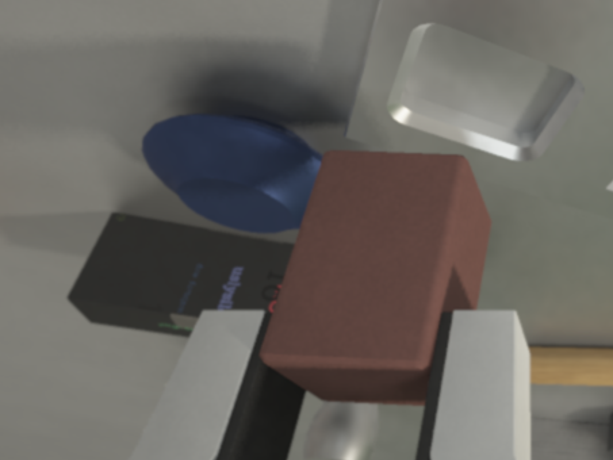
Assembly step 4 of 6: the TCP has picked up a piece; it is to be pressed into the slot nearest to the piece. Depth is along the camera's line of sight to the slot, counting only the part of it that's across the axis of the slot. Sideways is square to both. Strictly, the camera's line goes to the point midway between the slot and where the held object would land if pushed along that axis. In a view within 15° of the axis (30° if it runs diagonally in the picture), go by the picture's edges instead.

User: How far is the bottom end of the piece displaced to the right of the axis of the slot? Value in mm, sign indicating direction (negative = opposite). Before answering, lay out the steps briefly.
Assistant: Leading end at [414, 187], slot at [483, 100]
Gap along the axis ≈ 17.5 mm
Pushed straight in, it lands at [436, 107]
Its miss has a component of 43.2 px left
Scale that way ≈ 5.65 px/mm
Offset = 43.2 / 5.65 = 7.6 mm
=> -7.6

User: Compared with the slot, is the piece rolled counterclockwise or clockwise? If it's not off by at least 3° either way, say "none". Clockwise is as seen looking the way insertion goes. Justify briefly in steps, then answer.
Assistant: Across its leading end, its midline runs from [352, 184] to [477, 189]
Matched to the slot, that would run from [349, 169] to [476, 203]
So it's rolled about 27° counterclockwise
=> Counterclockwise

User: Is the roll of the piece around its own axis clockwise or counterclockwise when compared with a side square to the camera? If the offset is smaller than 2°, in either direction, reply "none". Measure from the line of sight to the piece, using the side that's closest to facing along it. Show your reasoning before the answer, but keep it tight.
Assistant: Across its leading end, its midline runs from [352, 184] to [477, 189]
Square to the camera, that would run from [348, 172] to [477, 200]
So it's rolled about 22° counterclockwise
=> Counterclockwise

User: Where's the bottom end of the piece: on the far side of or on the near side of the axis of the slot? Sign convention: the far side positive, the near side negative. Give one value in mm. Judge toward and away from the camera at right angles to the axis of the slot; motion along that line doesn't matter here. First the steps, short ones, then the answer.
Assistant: Leading end at [414, 187], slot at [483, 100]
Gap along the axis ≈ 17.5 mm
Pushed straight in, it lands at [436, 107]
Its miss has a component of 19.0 px to the far side
Scale that way ≈ 3.25 px/mm
Offset = 19.0 / 3.25 = 5.8 mm
=> 5.8

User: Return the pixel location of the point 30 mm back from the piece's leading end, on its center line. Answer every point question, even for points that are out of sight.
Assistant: [373, 357]

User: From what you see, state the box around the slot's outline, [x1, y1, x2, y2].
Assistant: [394, 27, 578, 158]

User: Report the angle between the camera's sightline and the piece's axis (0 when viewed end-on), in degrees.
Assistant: 62°

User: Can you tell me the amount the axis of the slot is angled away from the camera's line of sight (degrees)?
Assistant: 53°

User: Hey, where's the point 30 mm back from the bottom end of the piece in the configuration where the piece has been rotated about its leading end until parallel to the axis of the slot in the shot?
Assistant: [368, 354]

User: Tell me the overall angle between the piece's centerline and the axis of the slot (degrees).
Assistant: 2°
